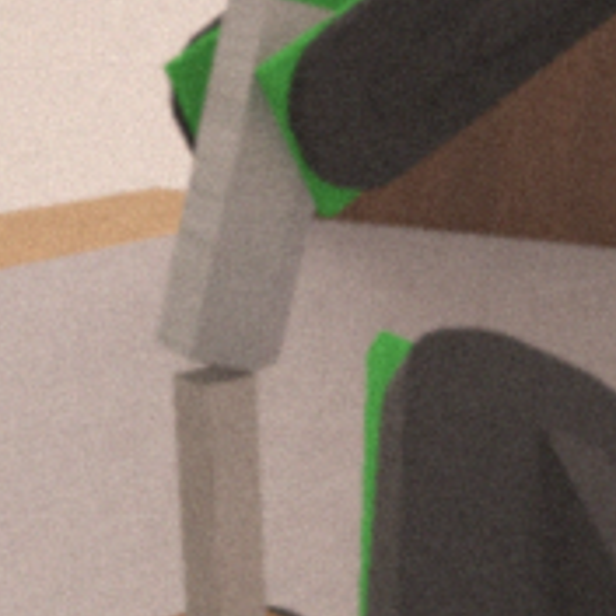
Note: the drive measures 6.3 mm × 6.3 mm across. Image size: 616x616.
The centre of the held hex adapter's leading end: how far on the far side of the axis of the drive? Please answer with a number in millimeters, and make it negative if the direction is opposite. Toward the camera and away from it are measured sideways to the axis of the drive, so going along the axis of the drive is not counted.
1.6

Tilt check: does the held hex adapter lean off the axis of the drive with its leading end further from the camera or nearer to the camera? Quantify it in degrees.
nearer, 0.4°

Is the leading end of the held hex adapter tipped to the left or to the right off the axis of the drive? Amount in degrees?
left, 14.8°

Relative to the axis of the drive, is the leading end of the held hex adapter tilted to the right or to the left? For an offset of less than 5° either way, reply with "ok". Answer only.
left

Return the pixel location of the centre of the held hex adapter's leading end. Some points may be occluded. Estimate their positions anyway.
(217, 353)

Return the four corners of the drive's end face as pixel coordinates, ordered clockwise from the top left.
(170, 374), (221, 362), (258, 374), (206, 386)

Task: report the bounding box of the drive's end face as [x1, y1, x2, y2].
[170, 362, 258, 386]

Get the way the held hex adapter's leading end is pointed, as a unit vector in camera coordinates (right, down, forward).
[-0.24, 0.95, 0.21]

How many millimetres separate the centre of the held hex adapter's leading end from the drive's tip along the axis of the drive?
1.7 mm

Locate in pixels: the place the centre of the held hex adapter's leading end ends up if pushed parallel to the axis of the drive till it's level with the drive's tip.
(217, 369)

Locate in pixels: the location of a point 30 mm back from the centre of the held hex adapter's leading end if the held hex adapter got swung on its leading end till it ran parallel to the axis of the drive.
(202, 51)
